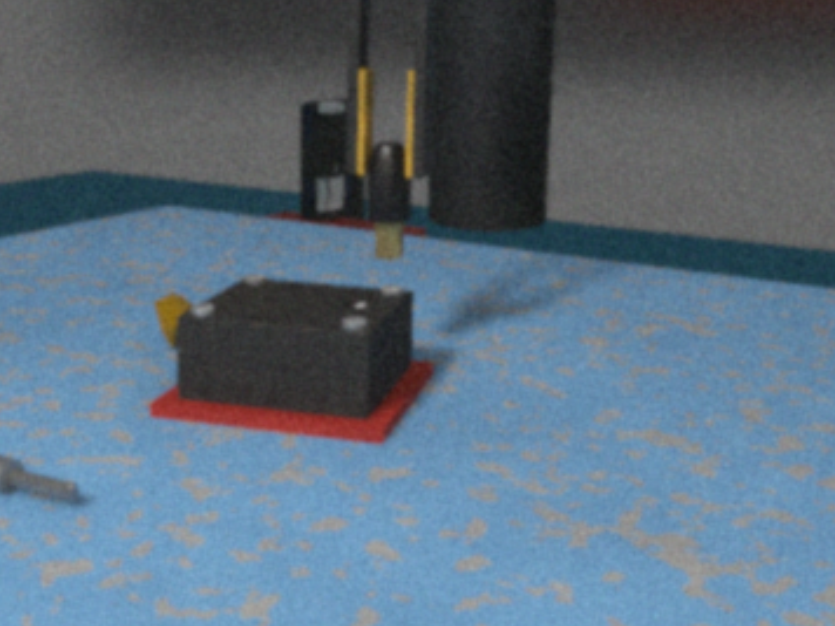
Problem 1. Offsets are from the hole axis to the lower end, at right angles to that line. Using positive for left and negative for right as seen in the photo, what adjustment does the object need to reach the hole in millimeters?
+9 mm
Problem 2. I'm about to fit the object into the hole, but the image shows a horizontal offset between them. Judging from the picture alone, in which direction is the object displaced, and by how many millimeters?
Right, 9 mm.
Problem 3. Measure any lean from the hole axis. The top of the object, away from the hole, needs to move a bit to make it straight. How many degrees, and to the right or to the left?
1.9° to the right
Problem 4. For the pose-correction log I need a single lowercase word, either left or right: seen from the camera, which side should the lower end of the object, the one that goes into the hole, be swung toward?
left
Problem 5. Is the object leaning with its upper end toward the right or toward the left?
Its upper end is leaning toward the left.
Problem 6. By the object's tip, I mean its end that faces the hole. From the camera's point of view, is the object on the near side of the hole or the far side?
The far side.
